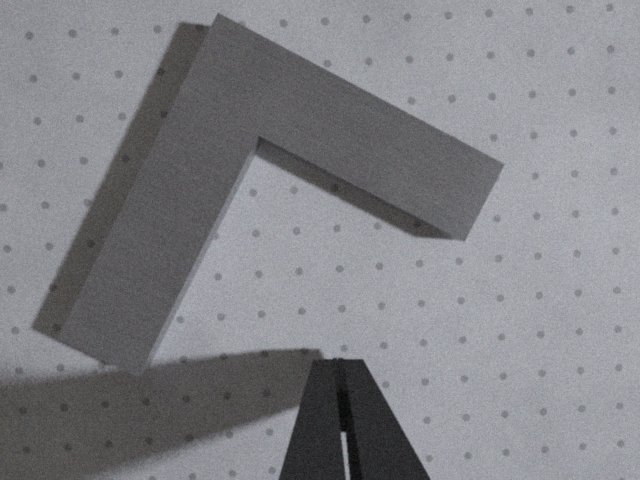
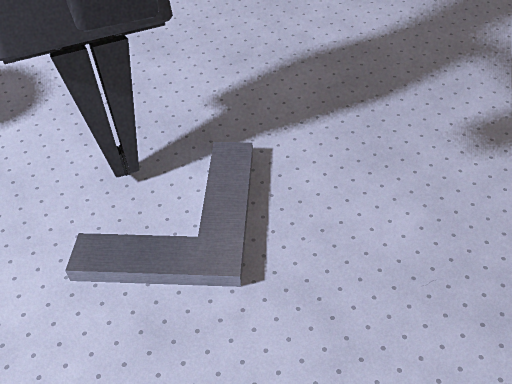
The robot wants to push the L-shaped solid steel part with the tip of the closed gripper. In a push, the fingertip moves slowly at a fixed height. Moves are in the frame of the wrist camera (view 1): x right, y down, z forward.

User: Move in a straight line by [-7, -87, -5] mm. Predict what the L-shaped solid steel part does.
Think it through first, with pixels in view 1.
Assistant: The push goes from [337, 376] to [314, 107].
In view 1, it goes mostly up.
The center of mass is at [260, 180].
The push's line passes right of the center of mass.
Pushing up, right of the center of mass, turns it counterclockwise.
Answer: It slides, and turns counterclockwise by about 25° (seen from above).
